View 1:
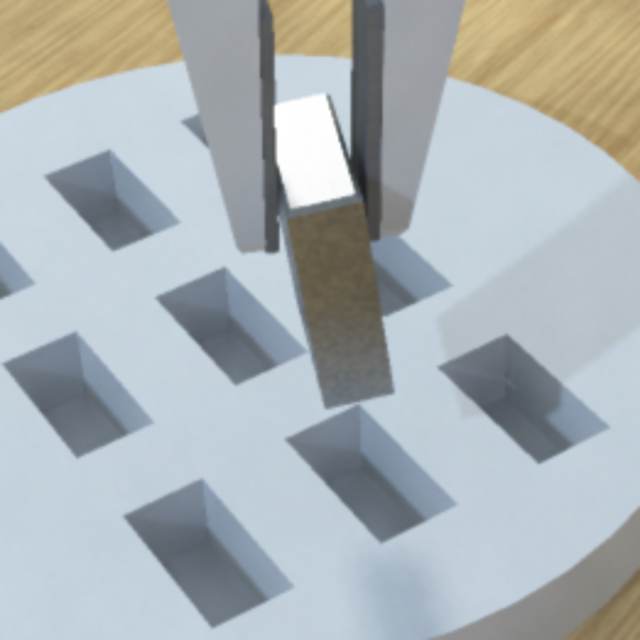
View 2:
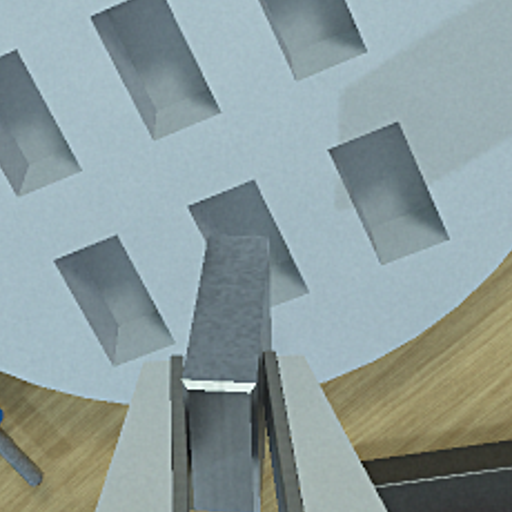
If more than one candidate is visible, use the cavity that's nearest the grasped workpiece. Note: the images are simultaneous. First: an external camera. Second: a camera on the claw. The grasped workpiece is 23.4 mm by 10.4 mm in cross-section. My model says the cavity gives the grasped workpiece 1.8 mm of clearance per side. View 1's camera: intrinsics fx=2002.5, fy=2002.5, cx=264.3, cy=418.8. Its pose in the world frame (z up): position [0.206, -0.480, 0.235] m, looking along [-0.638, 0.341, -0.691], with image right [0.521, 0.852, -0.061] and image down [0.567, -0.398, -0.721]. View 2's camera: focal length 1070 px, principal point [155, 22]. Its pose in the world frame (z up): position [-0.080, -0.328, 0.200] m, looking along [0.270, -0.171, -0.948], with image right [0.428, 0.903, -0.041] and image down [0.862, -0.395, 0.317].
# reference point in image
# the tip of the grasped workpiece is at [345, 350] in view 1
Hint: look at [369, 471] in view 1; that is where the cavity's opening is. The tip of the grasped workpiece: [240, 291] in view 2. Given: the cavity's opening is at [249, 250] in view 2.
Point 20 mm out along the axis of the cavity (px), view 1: [366, 375]
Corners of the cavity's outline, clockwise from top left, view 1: [284, 439], [359, 403], [458, 504], [380, 543]
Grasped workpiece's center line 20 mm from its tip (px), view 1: [326, 251]
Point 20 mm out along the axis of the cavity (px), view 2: [253, 308]
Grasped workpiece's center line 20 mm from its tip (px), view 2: [231, 366]
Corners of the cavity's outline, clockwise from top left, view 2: [187, 206], [254, 179], [309, 292], [244, 317]
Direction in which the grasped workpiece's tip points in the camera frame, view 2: [0.14, -0.36, 0.92]
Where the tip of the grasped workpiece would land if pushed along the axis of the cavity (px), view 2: [237, 229]
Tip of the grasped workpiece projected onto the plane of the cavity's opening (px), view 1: [349, 452]
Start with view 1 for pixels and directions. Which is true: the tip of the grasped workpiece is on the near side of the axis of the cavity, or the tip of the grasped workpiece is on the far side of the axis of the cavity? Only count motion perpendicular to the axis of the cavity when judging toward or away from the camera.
Far side
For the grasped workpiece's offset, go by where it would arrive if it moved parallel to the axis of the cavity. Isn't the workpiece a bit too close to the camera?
No
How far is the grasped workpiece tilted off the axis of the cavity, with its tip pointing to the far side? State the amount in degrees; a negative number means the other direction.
3
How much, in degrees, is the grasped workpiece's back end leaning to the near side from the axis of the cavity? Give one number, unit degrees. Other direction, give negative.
3
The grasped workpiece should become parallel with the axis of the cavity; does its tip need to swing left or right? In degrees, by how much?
6° left
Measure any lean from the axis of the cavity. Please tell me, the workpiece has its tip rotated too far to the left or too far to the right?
Too far to the right.
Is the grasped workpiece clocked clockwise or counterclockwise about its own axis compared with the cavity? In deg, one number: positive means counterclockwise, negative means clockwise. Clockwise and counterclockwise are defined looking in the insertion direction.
-22
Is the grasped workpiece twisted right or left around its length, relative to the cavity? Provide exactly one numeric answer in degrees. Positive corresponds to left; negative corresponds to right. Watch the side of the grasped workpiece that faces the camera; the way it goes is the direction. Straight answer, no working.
22
